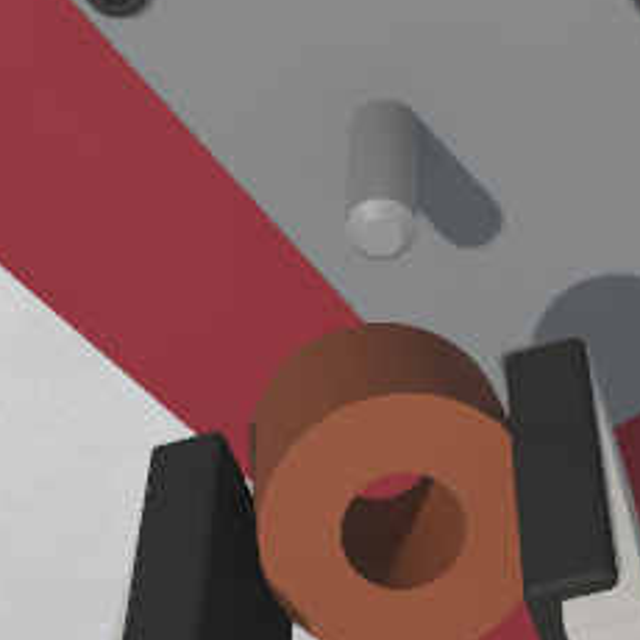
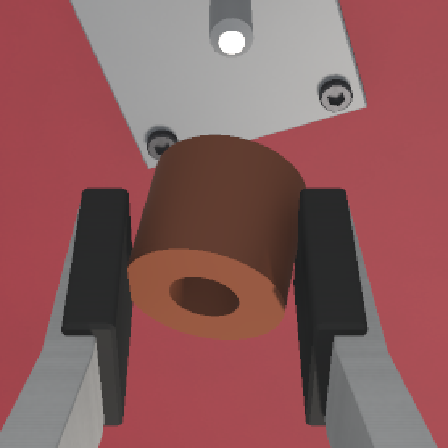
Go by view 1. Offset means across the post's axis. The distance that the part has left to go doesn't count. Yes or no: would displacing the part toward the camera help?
No
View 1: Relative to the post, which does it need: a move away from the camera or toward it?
away
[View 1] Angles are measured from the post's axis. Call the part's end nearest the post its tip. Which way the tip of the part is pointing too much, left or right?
It points too much to the left.
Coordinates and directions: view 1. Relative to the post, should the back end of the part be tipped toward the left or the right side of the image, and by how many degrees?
Toward the left side, 6 degrees
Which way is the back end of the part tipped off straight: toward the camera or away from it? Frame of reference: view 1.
The back end is tipped toward the camera.
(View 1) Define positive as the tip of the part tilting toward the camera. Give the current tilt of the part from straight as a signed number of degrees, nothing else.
-19
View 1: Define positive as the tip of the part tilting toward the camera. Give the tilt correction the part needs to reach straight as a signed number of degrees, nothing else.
19
